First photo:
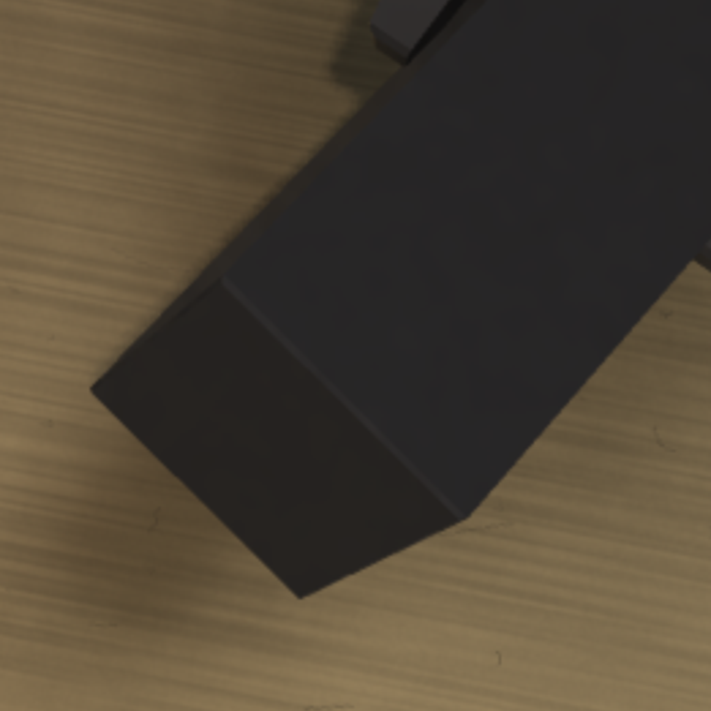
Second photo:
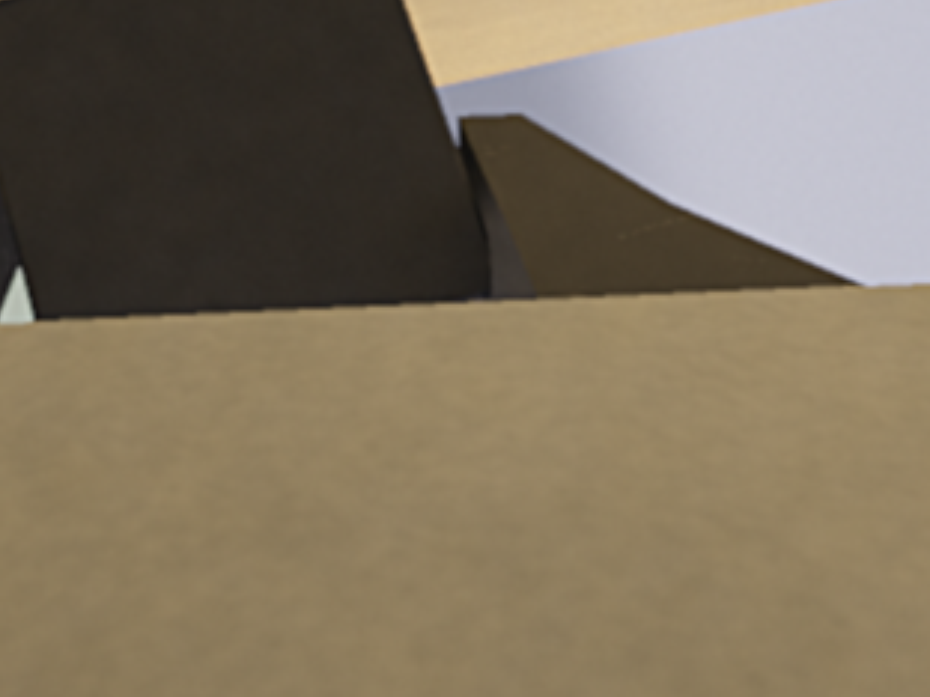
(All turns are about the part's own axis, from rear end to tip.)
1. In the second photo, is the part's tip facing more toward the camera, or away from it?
away
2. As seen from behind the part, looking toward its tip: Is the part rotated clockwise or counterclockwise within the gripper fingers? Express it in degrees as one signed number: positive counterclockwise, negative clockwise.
16.0
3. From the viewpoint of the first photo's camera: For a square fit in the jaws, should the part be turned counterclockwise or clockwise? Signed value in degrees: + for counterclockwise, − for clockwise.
16.0
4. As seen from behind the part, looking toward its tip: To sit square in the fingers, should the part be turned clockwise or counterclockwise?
clockwise
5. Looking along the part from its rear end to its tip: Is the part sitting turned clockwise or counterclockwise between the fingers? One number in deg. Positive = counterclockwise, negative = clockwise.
16.0
